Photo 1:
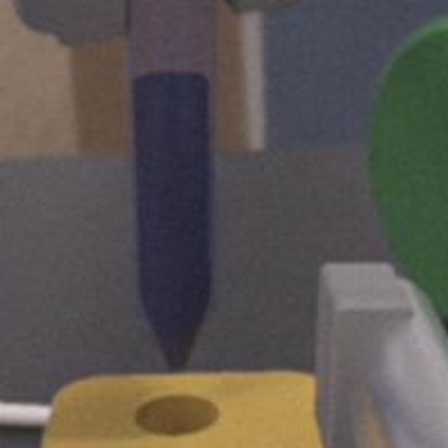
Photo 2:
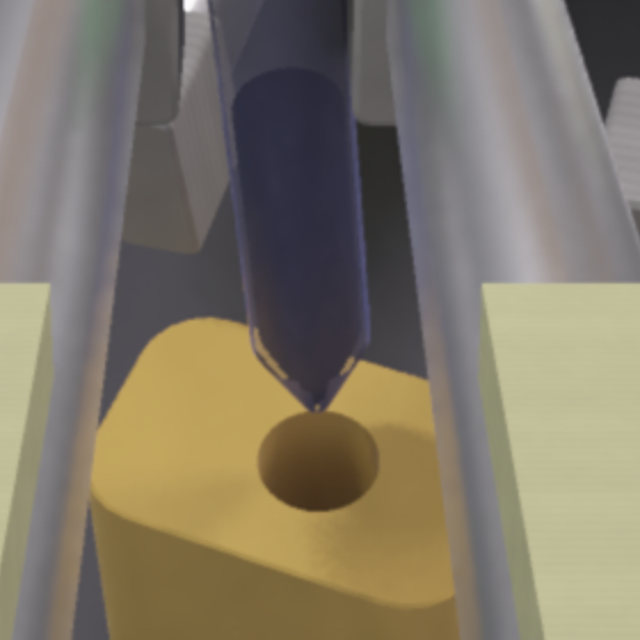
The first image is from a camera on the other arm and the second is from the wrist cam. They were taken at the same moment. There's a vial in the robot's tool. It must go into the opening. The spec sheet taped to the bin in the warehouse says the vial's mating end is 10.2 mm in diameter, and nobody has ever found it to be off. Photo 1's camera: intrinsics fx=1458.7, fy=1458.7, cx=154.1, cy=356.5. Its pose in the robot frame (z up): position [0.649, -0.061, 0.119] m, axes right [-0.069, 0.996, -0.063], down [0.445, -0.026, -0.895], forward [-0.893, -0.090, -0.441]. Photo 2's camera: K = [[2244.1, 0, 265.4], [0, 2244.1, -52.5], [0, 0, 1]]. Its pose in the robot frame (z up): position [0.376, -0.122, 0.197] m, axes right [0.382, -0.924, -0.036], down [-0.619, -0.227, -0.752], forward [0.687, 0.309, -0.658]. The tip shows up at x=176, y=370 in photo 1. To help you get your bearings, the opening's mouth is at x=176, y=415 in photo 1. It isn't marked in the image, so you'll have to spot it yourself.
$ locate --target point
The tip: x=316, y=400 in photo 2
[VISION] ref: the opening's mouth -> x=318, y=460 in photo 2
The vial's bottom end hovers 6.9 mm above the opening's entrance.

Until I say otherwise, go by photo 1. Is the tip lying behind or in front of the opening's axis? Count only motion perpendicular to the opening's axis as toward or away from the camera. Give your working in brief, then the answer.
Photo 1: tip at x=176, y=370, opening at x=176, y=415
Photo 2: tip at x=316, y=400, opening at x=318, y=460
Let g be the gap along the axis, d the offset away from photo 1's camera, and s the offset to the right in photo 1
s ≈ 0.4 mm
In photo 1 it looks 5.4 mm out along the axis: 0.88 g + 0.48 d = 5.4
In photo 2 it looks 5.1 mm out along the axis: 0.59 g - 0.77 d + 0.25 s = 5.1
Solving: g = 6.8 mm, d = -1.3 mm
Final answer: in front

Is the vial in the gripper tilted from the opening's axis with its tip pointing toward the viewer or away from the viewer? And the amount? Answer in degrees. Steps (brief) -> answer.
If it were straight, the vial would be seen about 63° from end-on
It's seen about 64° from end-on
Its top leans 64 - 63 = 1° away from the viewer, so its tip points toward the viewer
Final answer: toward, 1°

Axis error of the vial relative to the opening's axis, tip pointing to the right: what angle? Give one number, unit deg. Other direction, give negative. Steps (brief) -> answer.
Tip at x=176, y=370
30 mm back along its center line: x=171, y=136
If it were straight, that would be at x=162, y=138
The difference has a component of 10.1 px to the right
At about 8.7 px/mm, that's 10.1 / 8.7 = 1.2 mm
Its top leans asin(1.2 / 30) = 2° that way, so its tip points to the left
Final answer: -2

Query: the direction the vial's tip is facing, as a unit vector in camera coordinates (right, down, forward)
[0.03, 0.90, 0.43]

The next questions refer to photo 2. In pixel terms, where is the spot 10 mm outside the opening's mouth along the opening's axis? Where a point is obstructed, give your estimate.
x=316, y=390

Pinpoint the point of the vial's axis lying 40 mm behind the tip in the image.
x=284, y=75

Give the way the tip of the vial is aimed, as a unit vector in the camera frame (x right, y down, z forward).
[0.08, 0.75, 0.66]

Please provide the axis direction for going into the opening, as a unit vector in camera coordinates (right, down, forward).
[0.04, 0.75, 0.66]

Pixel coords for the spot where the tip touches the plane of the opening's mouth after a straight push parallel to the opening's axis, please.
x=318, y=448

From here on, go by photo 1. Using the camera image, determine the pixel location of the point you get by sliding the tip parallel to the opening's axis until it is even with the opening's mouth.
x=179, y=419
